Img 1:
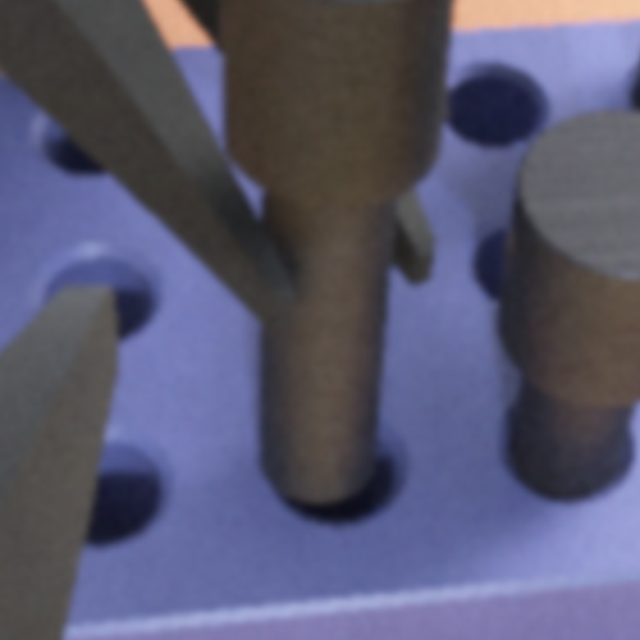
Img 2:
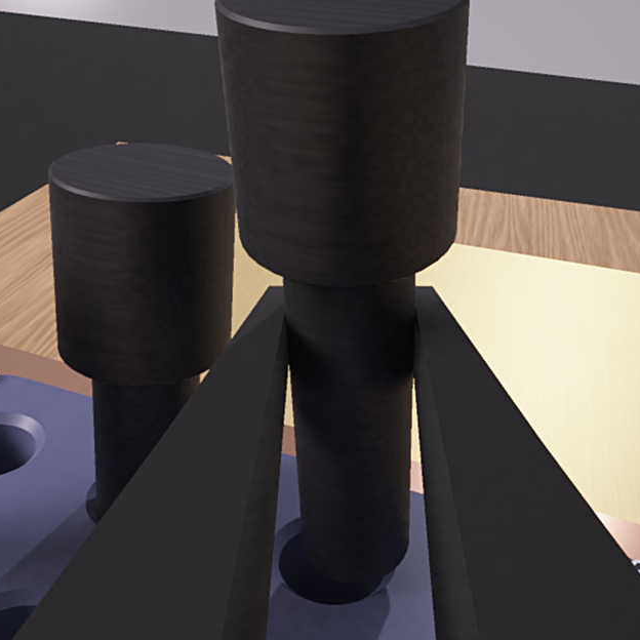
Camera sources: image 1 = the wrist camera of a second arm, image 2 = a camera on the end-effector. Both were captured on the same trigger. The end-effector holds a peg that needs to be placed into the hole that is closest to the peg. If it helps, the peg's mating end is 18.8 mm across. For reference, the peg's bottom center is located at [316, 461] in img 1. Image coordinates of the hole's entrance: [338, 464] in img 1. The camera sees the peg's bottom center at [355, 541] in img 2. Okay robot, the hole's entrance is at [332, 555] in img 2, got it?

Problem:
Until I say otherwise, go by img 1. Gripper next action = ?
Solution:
Tilt the peg's top 11 degrees to the near side, pivoting on its bottom. Shift the peg 3.5 mm right and 1.7 mm to the far side. Then slide it straight in.
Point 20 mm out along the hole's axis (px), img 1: [340, 396]
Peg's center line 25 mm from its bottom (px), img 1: [322, 348]
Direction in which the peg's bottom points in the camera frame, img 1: [-0.07, 0.77, 0.64]
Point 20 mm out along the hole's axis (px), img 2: [341, 463]
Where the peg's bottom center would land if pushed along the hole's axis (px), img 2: [354, 557]
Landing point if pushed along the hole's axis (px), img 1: [316, 472]

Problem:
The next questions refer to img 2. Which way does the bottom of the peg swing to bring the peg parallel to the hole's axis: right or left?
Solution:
Left
